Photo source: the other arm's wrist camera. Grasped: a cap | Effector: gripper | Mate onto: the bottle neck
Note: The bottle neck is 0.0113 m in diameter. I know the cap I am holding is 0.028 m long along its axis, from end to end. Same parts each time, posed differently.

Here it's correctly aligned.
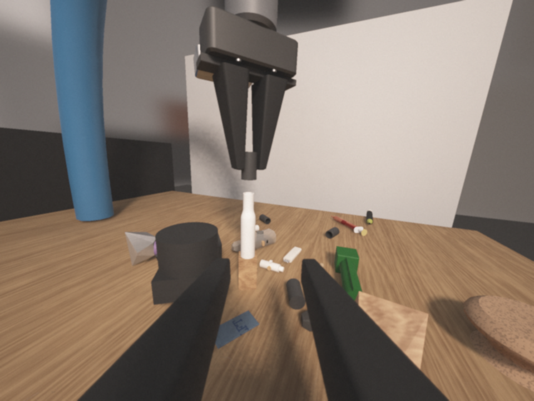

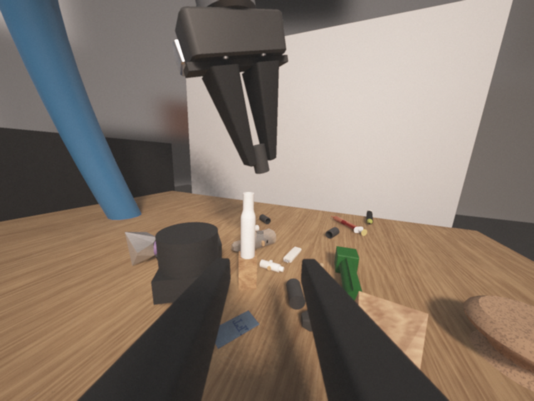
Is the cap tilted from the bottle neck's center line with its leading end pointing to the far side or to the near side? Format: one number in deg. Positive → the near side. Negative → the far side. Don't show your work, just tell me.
-11
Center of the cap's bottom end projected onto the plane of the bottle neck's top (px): (261, 191)

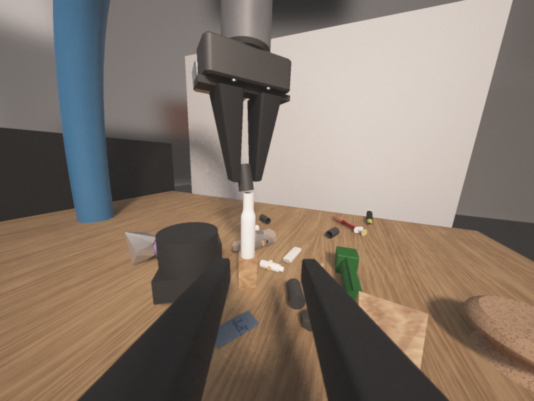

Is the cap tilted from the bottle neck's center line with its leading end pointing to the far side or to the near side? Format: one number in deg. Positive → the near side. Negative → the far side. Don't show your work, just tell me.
9
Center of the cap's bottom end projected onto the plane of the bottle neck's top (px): (246, 192)

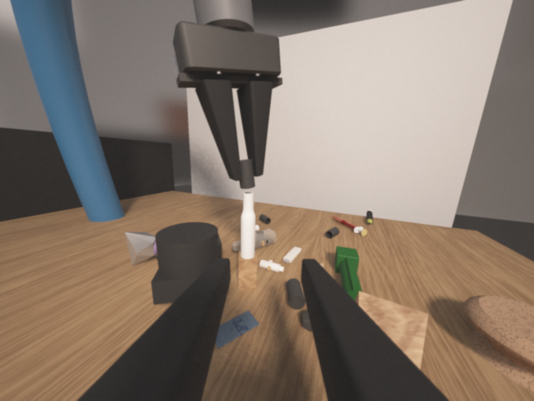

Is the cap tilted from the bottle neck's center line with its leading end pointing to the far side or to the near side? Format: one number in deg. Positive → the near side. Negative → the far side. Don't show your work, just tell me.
-6
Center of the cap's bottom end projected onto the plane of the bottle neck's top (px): (247, 192)

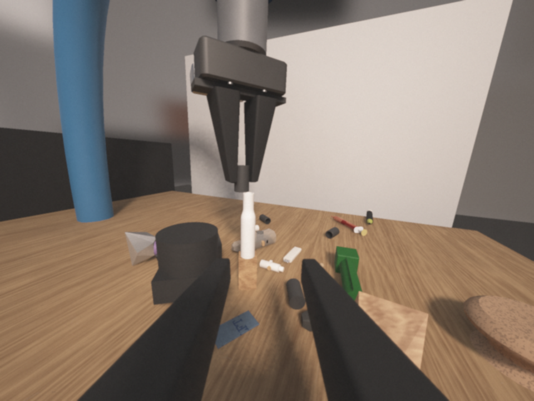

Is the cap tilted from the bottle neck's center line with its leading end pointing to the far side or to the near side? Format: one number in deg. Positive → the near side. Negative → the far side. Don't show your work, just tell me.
0
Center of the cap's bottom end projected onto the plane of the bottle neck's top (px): (241, 191)

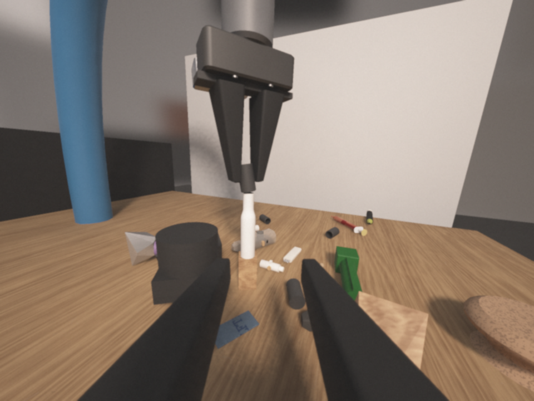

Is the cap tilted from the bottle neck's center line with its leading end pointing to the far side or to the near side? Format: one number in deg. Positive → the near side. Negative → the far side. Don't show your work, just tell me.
0
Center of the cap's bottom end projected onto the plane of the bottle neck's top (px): (248, 193)

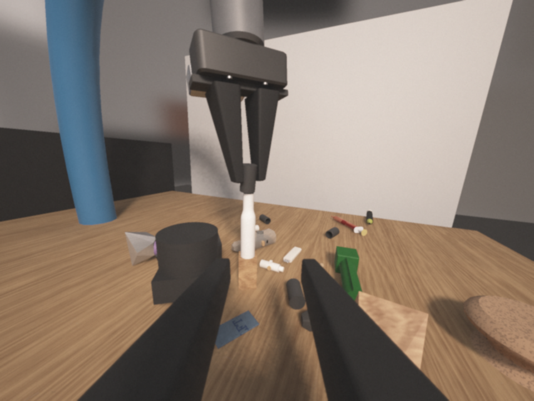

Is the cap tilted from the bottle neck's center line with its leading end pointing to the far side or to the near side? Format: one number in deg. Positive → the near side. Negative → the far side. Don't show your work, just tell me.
-8
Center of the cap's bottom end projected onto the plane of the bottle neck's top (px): (247, 193)

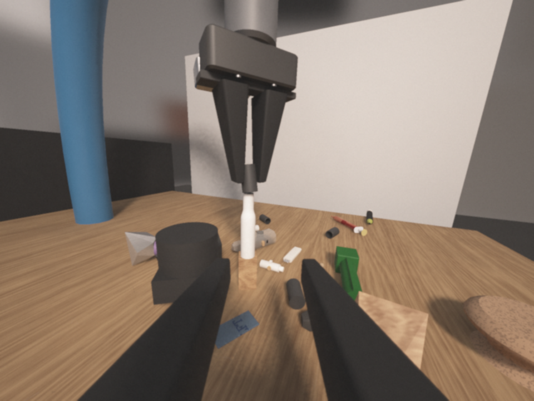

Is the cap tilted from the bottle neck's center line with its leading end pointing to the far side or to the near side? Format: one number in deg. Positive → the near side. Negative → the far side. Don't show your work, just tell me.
8
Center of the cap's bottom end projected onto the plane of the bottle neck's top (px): (250, 193)
